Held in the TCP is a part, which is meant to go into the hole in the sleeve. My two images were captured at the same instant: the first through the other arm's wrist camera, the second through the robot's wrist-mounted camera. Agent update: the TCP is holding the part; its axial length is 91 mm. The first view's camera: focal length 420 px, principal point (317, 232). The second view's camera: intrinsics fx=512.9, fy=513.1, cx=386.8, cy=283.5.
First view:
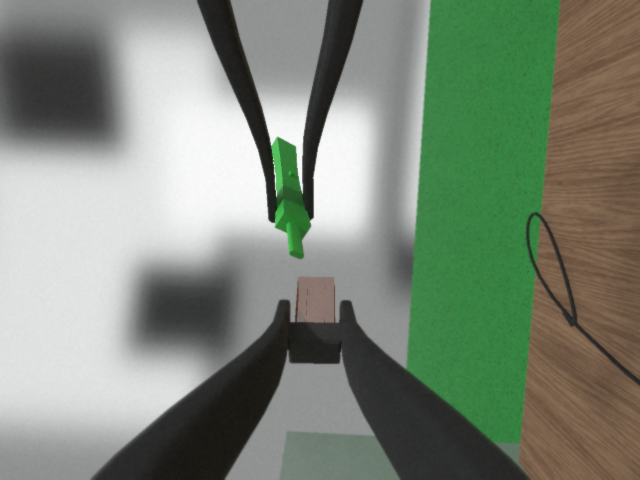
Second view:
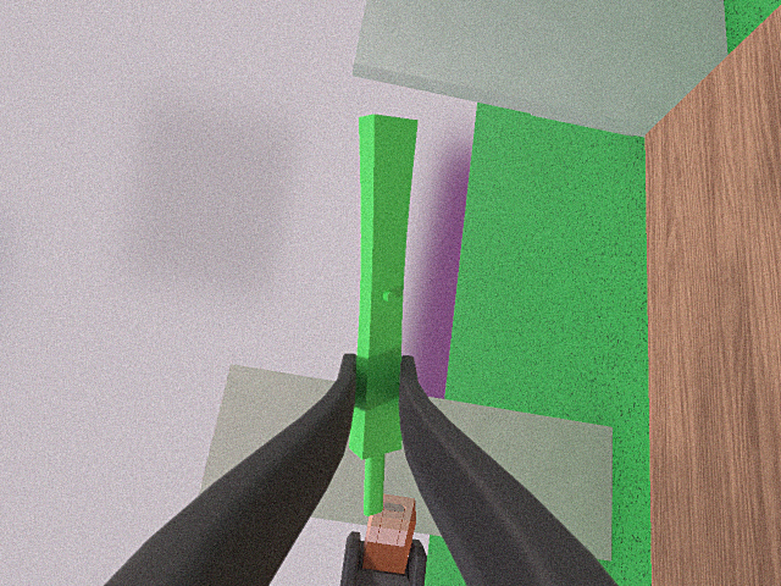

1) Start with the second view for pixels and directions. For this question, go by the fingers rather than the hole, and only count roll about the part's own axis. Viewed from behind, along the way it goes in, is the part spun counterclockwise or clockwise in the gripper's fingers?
counterclockwise
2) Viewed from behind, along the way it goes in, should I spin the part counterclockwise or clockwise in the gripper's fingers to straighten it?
clockwise
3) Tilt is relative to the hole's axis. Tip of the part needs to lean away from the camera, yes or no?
Yes
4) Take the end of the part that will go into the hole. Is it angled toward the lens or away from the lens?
Toward the lens
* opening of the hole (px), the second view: (394, 506)
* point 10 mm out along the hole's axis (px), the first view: (316, 262)
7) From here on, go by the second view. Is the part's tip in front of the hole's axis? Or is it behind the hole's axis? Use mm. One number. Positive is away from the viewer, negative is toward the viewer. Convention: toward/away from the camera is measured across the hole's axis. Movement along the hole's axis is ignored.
-9.1
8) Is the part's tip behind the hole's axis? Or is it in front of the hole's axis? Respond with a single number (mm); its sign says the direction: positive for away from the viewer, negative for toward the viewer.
-9.1
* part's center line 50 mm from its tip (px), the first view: (288, 183)
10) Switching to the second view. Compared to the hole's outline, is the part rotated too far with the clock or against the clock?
against
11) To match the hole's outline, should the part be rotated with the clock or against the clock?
with
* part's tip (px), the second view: (373, 511)
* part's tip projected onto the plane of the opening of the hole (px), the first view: (295, 266)
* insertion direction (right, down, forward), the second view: [-0.17, 0.93, 0.31]
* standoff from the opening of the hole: 5.0 mm
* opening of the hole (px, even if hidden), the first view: (316, 285)
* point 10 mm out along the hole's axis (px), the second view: (401, 474)
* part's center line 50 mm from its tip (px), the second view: (381, 307)
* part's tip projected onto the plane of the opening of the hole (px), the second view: (369, 528)
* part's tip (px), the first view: (296, 254)
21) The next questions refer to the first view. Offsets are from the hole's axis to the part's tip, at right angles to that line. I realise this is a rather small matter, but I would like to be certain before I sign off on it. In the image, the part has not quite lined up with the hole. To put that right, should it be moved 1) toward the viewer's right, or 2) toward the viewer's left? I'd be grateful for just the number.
1
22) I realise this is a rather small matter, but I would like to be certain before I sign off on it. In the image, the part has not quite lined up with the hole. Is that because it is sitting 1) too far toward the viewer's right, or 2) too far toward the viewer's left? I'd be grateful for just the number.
2
